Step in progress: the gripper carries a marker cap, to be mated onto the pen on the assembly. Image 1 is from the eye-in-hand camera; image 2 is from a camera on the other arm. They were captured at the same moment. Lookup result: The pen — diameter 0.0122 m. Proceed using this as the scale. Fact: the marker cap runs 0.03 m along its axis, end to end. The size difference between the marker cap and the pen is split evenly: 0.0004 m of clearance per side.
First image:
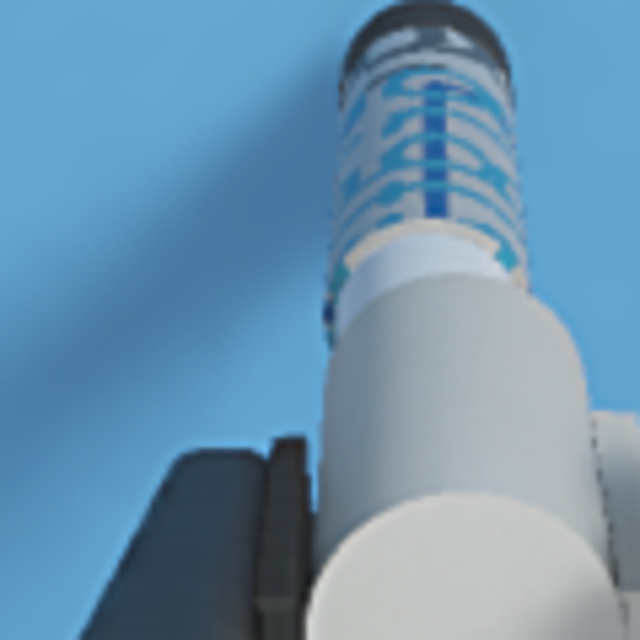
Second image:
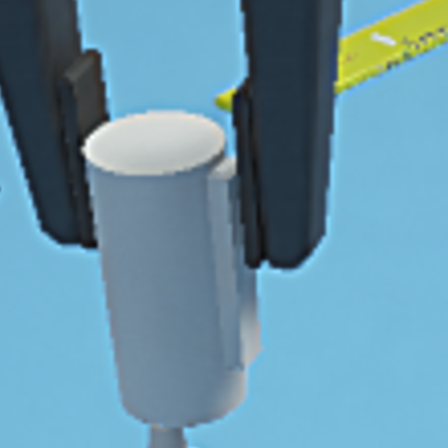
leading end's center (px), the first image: (454, 392)
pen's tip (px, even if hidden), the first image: (430, 429)
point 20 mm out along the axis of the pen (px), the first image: (432, 584)
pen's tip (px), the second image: (164, 421)
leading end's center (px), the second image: (183, 394)
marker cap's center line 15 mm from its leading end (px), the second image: (169, 274)
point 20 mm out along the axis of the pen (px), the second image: (143, 260)
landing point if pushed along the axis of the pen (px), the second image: (185, 409)
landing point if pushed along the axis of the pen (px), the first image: (454, 379)
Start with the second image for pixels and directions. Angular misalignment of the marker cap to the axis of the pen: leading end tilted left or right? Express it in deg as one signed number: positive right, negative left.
-0.1
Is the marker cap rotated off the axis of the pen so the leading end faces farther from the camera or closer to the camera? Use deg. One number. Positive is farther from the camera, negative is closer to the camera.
+0.1
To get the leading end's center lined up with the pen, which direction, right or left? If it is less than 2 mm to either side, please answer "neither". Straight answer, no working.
left
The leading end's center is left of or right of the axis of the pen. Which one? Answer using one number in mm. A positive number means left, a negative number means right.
-2.7
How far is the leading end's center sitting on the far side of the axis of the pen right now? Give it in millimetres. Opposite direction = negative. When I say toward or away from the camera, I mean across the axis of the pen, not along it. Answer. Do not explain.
+2.2
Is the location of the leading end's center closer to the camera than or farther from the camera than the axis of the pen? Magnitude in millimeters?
2.2 mm farther
